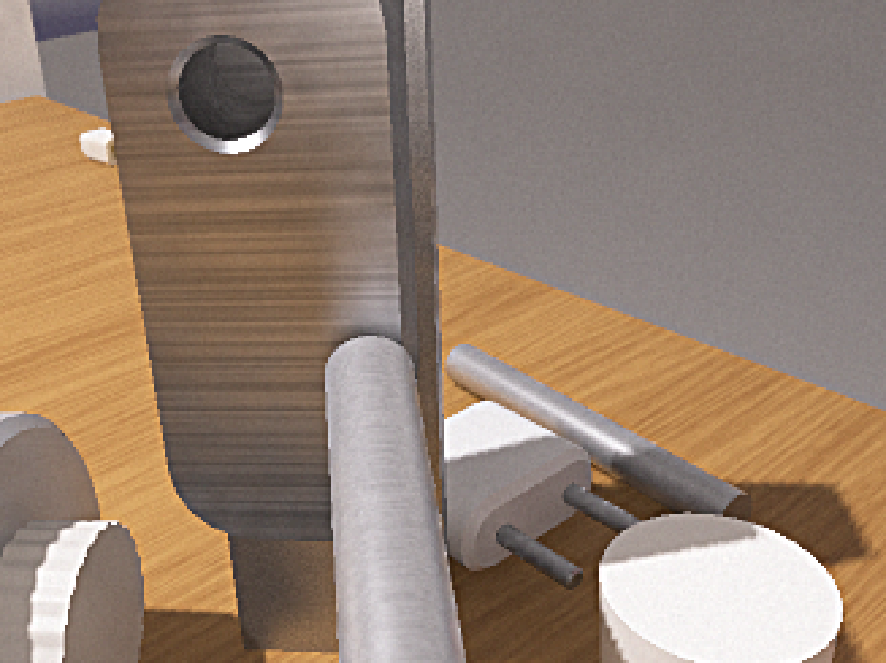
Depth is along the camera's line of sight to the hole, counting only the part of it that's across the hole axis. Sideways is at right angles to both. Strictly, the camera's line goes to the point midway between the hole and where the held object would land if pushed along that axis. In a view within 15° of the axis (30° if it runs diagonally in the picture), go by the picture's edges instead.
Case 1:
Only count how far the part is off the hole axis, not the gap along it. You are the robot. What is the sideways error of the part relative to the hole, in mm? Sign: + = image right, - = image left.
+27 mm
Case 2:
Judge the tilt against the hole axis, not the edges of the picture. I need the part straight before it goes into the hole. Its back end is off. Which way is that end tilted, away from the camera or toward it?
Away from the camera.
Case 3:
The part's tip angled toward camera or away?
toward
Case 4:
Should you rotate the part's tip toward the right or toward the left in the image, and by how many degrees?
Toward the right, 10.3°
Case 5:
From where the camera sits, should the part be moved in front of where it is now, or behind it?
in front
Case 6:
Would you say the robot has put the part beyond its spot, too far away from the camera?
Yes
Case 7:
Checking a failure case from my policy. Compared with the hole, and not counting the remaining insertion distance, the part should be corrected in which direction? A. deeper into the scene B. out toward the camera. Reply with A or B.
B
